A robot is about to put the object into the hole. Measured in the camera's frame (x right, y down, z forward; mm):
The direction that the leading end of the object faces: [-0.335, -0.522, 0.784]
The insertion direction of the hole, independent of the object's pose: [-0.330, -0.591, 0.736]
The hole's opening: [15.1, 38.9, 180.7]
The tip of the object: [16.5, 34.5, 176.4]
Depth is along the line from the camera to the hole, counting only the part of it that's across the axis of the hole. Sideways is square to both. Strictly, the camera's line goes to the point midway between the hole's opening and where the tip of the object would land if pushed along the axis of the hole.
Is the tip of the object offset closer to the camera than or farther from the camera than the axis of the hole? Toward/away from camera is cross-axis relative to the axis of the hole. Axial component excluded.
closer

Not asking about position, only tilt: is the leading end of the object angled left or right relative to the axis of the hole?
left

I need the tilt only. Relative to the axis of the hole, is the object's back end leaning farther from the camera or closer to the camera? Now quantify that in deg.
closer, 4°

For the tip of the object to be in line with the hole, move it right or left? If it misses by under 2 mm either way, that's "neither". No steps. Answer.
left
